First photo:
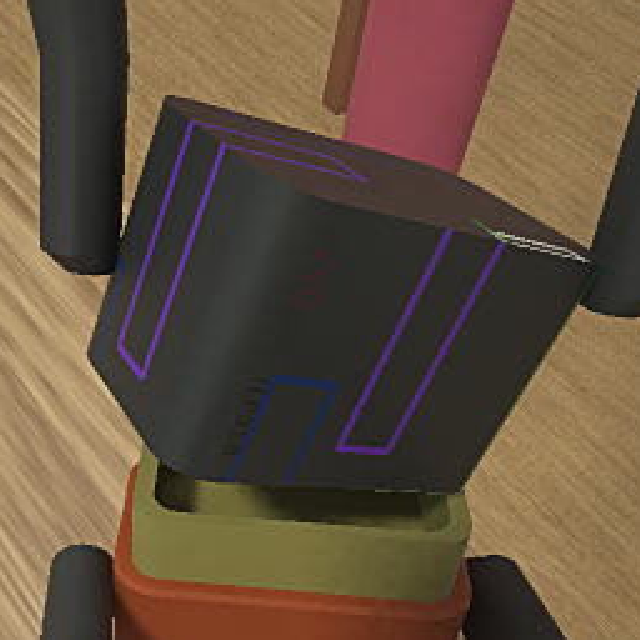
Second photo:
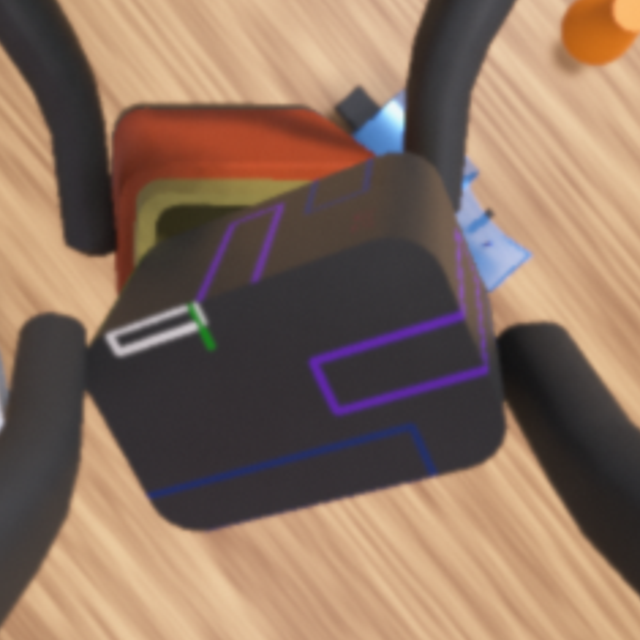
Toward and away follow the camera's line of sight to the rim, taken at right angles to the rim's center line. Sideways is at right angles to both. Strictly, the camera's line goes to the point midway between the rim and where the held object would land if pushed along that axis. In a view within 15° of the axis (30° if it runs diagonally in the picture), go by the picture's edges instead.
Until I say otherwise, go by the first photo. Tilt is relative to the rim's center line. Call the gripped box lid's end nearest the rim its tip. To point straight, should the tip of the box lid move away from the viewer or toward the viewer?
away

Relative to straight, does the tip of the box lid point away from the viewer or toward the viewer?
toward

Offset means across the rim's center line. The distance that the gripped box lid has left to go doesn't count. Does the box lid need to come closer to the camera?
No.

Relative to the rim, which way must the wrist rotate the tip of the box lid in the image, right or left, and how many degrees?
Right, 15 degrees

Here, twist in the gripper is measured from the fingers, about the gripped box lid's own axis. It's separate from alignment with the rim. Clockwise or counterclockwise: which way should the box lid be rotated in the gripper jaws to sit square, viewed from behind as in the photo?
Clockwise

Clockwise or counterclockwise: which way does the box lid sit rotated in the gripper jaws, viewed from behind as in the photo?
Counterclockwise

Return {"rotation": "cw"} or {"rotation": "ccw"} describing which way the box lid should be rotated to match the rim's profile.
{"rotation": "cw"}

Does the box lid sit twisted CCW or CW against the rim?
It sits twisted 28° CCW.

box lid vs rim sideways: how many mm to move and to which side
3 mm, right

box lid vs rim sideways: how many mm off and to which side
3 mm, left
